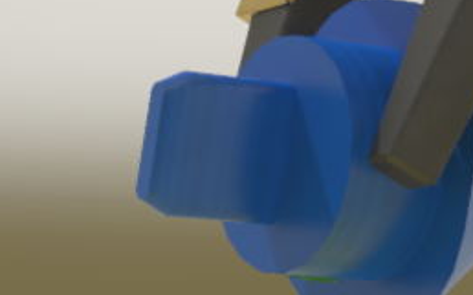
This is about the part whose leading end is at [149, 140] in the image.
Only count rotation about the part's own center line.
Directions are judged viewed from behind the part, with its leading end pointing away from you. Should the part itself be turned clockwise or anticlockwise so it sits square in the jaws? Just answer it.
Clockwise

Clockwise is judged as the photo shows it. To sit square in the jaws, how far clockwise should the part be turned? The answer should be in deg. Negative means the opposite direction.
-15

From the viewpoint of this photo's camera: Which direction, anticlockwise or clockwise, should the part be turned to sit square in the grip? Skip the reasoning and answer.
Anticlockwise
